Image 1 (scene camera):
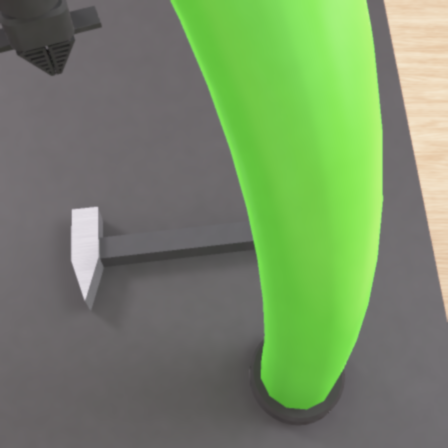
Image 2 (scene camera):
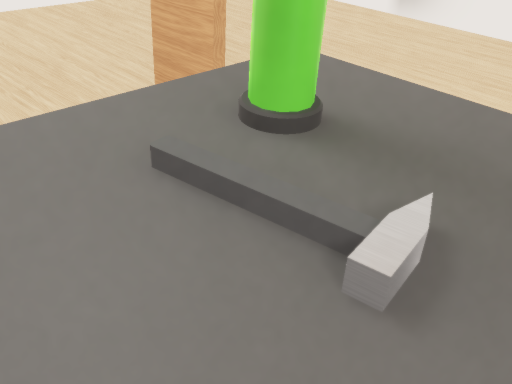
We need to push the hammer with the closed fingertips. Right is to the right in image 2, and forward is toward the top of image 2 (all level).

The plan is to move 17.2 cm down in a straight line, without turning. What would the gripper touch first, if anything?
Nothing
